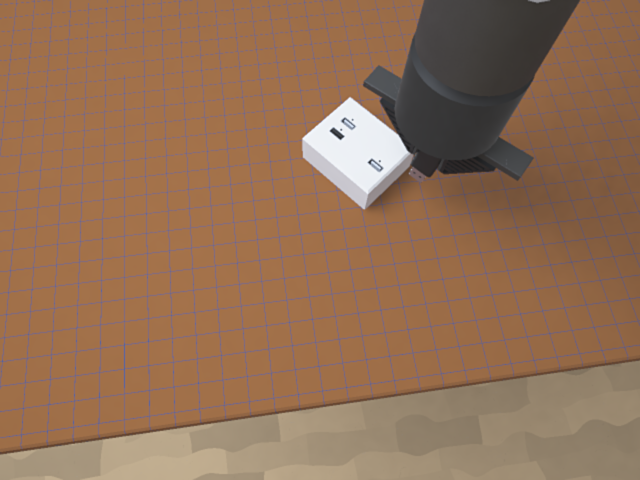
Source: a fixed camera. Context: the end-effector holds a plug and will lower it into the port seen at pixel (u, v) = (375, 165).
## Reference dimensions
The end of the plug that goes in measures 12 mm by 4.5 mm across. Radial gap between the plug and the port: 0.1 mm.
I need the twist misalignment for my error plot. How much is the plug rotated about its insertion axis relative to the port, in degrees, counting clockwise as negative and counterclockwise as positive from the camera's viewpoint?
7°

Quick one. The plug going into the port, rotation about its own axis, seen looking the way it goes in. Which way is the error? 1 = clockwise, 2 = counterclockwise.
2

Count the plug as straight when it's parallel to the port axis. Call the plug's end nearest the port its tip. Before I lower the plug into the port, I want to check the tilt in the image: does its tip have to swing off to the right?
Yes

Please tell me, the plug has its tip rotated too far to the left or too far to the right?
Too far to the left.

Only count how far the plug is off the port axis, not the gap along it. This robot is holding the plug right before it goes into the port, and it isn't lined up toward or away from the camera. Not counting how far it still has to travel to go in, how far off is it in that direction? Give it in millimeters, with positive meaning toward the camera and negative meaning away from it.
+3.2 mm

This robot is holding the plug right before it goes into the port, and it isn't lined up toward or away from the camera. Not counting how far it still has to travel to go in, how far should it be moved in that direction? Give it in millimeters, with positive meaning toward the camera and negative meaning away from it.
-3.2 mm

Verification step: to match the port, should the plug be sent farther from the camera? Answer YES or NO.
YES

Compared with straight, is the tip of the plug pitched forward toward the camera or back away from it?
The tip is pitched forward toward the camera.

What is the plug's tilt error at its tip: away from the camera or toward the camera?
The tip is off by 7° toward the camera.

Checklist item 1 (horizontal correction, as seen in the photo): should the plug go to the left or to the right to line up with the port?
Left

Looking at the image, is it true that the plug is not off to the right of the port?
No
